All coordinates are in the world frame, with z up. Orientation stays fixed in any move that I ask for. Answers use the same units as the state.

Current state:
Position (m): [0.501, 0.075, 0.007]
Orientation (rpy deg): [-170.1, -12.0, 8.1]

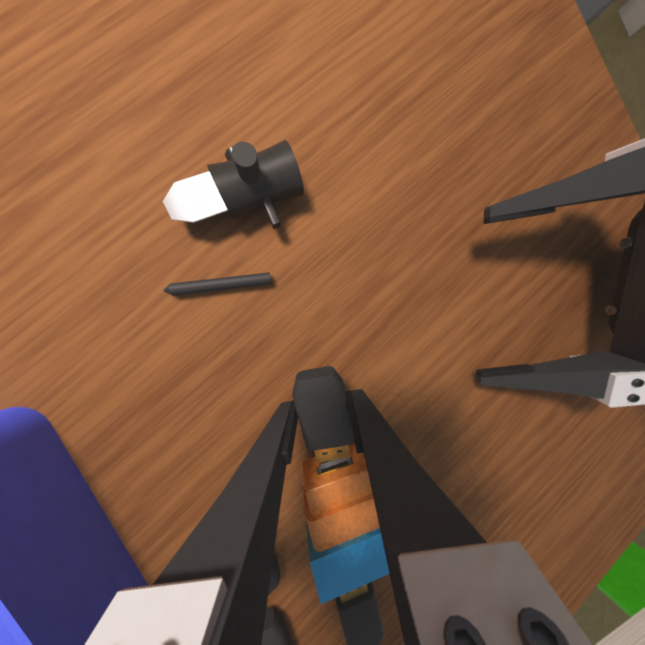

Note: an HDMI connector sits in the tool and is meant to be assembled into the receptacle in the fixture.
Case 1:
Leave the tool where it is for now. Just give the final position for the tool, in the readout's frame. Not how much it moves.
[0.501, 0.075, 0.007]
